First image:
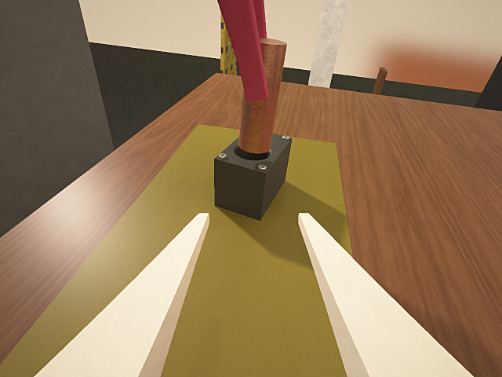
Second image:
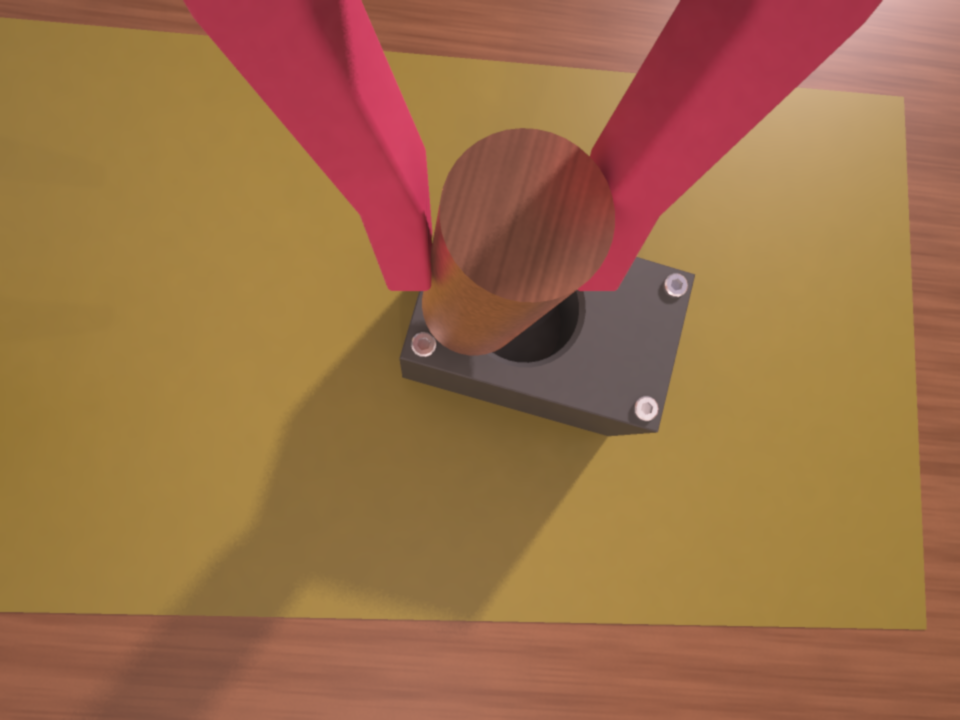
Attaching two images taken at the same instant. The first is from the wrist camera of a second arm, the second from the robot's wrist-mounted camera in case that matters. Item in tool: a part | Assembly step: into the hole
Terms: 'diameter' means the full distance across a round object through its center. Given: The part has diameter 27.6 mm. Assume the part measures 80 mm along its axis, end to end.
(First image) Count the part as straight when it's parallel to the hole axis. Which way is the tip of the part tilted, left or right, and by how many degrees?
Left, 2 degrees
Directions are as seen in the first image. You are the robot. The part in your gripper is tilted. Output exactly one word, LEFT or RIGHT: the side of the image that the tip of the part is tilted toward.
LEFT
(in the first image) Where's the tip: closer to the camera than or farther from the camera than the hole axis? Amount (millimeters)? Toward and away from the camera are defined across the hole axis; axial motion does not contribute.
closer, 16 mm
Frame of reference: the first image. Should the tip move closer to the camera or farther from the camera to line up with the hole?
farther
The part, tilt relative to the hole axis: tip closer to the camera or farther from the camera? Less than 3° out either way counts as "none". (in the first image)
none
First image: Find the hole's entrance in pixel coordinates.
(252, 150)
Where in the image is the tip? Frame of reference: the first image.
(254, 145)
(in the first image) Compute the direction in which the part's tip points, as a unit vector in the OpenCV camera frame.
[-0.11, 0.81, 0.58]
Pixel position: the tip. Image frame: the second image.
(473, 304)
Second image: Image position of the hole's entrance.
(524, 305)
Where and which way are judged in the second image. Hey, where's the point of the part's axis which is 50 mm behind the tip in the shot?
(500, 260)
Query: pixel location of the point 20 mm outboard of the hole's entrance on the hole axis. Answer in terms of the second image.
(536, 290)
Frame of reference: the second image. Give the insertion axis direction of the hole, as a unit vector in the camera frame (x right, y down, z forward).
[-0.09, 0.13, 0.99]
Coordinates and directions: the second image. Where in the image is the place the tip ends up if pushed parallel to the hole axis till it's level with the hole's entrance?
(469, 313)
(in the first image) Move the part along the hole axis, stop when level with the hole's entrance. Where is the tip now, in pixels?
(253, 159)
